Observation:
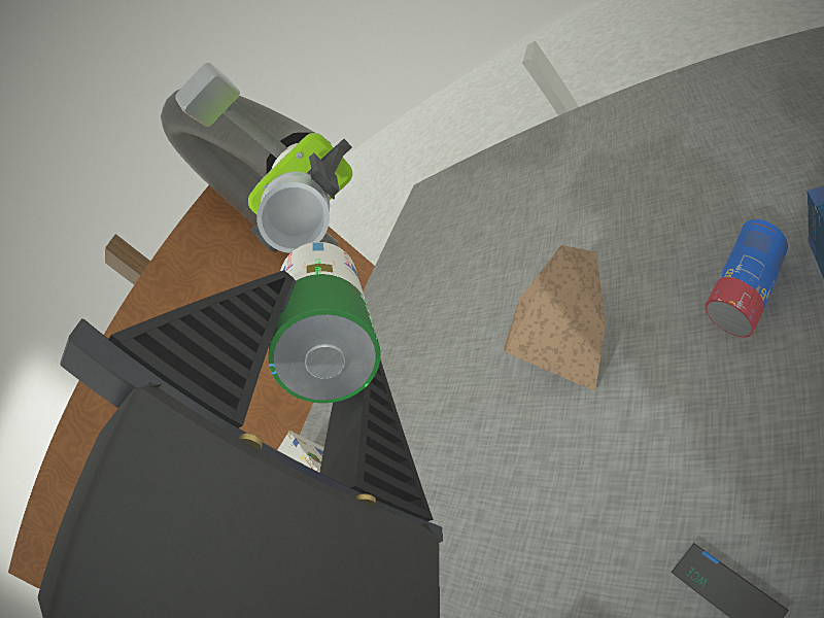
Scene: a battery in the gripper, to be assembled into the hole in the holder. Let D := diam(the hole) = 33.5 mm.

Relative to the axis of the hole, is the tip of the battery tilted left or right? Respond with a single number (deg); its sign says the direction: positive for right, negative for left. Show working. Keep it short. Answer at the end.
Tip at [318, 278]
50 mm back along its center line: [323, 340]
If it were straight, that would be at [323, 341]
The difference has a component of 0.8 px left
At about 3.18 px/mm, that's 0.8 / 3.18 = 0.3 mm
Its tail end leans asin(0.3 / 50) = 0° that way
Final answer: 0
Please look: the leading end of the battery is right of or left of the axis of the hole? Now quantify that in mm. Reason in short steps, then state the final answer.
Tip at [318, 278], hole at [293, 218]
Gap along the axis ≈ 49.0 mm
Pushed straight in, it lands at [315, 243]
Its miss has a component of 23.5 px right
Scale that way ≈ 1.87 px/mm
Offset = 23.5 / 1.87 = 12.6 mm
Final answer: Right, 12.6 mm
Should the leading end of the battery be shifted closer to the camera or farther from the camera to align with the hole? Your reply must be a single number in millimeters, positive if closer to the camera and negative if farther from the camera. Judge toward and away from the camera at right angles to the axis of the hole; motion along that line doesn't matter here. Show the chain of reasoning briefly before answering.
Tip at [318, 278], hole at [293, 218]
Gap along the axis ≈ 49.0 mm
Pushed straight in, it lands at [315, 243]
Its miss has a component of 24.6 px farther from the camera
Scale that way ≈ 1.81 px/mm
Offset = 24.6 / 1.81 = 13.6 mm
Final answer: 13.6
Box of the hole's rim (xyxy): [261, 187, 324, 248]
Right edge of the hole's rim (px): [324, 219]
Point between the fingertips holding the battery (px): [319, 320]
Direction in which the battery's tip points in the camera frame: [-0.24, -0.45, 0.86]
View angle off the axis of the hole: 14°
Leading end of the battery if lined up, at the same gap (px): [288, 248]
